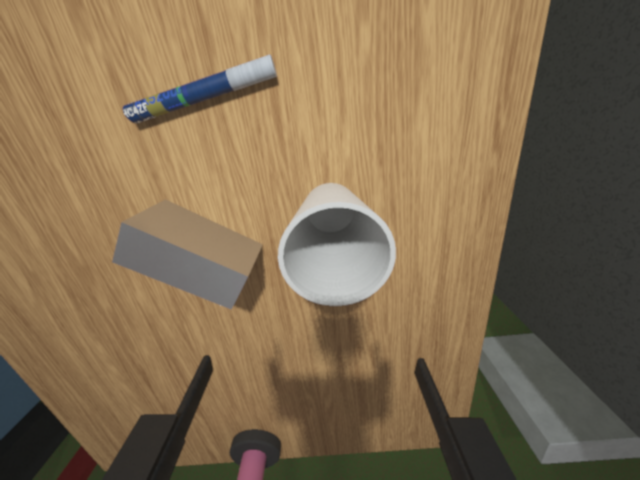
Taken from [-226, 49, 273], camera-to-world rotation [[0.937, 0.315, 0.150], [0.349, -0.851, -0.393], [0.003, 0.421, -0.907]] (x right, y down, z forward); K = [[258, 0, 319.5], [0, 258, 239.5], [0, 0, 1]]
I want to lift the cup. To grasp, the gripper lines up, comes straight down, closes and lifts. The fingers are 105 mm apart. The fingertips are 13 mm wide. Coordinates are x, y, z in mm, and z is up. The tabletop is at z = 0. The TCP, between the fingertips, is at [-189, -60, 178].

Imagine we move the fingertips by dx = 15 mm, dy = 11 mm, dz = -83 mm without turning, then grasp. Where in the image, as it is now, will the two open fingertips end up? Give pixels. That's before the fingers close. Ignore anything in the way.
[272, 269] and [402, 271]

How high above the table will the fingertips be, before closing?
95 mm

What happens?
It's held firmly, and lifts cleanly.

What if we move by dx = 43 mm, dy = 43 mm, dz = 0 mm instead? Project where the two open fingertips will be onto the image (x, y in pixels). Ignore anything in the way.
[319, 324] and [536, 327]

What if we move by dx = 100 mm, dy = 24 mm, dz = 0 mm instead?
[406, 378] and [597, 380]
